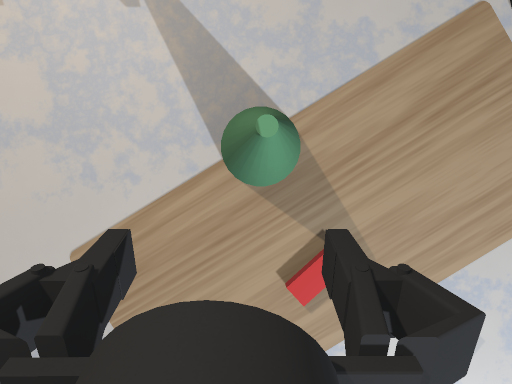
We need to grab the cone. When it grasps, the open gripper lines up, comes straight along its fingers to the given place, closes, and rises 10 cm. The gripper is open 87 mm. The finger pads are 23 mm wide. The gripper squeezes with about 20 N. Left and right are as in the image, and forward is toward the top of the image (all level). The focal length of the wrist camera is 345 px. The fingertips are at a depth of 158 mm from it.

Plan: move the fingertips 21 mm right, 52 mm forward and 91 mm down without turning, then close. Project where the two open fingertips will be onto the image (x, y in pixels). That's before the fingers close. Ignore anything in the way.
(206, 152) and (327, 153)

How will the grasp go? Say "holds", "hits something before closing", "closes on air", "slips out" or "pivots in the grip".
holds
